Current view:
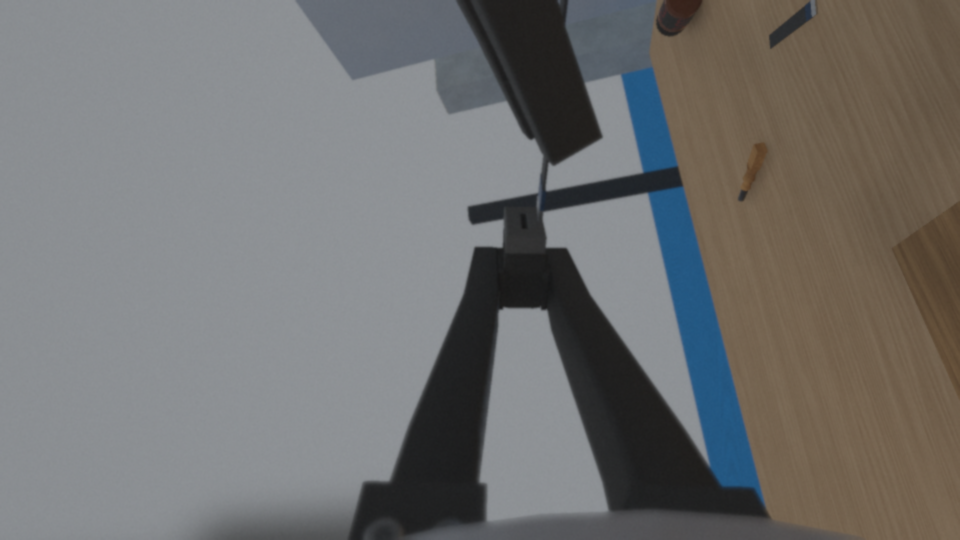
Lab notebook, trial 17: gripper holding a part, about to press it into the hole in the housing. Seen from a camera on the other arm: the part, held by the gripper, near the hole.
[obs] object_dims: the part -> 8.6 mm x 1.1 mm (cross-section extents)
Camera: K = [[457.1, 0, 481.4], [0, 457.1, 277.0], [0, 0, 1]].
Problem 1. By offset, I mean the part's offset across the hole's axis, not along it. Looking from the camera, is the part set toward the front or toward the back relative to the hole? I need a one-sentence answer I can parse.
It is set toward the back.

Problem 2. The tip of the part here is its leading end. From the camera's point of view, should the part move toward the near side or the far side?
Toward the near side.

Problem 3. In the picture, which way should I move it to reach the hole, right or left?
left

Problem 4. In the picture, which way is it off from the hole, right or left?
right

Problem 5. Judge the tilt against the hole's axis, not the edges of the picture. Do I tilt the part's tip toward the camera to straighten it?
Yes.

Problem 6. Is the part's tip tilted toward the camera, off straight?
No.

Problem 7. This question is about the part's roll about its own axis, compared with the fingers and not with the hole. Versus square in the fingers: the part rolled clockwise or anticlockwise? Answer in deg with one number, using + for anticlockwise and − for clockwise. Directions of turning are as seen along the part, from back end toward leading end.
-14
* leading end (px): [539, 214]
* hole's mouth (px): [524, 220]
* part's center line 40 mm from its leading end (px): [557, 55]
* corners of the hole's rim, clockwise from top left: [520, 213], [526, 213], [528, 228], [522, 228]
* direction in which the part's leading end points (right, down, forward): [-0.01, 0.74, 0.67]
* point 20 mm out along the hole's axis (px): [529, 146]
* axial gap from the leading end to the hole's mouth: 1.0 mm
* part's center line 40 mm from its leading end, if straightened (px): [553, 49]
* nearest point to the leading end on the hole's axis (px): [524, 216]
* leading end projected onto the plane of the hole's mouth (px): [539, 218]
